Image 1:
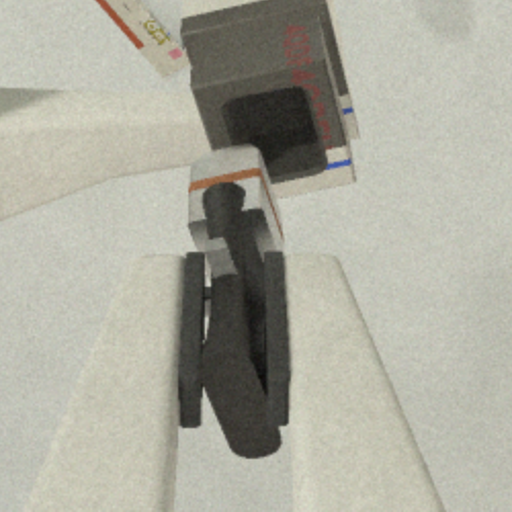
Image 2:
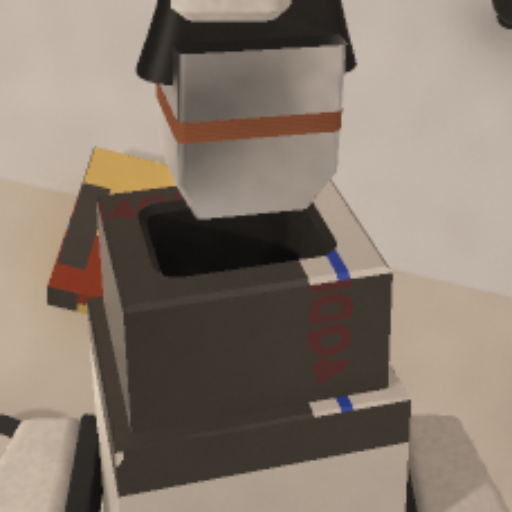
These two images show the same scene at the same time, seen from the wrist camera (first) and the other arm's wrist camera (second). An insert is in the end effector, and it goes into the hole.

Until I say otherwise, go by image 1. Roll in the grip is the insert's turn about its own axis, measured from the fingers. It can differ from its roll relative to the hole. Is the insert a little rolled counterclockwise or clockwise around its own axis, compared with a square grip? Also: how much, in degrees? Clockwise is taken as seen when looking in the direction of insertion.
counterclockwise, 15°

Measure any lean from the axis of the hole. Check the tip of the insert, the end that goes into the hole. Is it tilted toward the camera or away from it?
Toward the camera

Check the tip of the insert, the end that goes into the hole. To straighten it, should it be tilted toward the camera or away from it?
Away from it

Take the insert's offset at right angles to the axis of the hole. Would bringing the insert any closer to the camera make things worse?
No

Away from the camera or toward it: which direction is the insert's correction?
Toward the camera.

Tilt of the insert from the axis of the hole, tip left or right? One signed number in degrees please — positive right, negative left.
-1

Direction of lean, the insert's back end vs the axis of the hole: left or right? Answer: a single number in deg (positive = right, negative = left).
1

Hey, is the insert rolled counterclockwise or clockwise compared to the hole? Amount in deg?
counterclockwise, 1°

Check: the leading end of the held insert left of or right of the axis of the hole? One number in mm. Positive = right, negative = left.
-5.4
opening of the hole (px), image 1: (275, 137)
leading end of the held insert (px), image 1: (236, 172)
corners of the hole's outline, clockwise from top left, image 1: (224, 104), (303, 87), (325, 169), (250, 185)
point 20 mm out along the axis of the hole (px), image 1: (282, 240)
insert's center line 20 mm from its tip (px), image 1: (238, 293)
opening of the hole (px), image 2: (234, 228)
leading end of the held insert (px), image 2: (243, 193)
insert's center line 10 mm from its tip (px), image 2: (247, 75)
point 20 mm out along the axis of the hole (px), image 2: (230, 5)
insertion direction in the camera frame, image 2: [0.01, 0.93, 0.37]
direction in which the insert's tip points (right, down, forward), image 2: [-0.04, 0.93, 0.36]
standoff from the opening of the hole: 6.4 mm
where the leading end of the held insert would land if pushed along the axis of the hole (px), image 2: (244, 263)
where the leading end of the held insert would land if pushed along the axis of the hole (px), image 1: (236, 142)

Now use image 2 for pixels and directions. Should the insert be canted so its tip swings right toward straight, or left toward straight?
Right

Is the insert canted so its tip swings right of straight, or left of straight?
Left

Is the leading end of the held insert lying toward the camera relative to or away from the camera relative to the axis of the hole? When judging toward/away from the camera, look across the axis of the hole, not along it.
toward

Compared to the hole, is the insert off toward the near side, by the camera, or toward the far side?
Toward the near side, 5.4 mm.
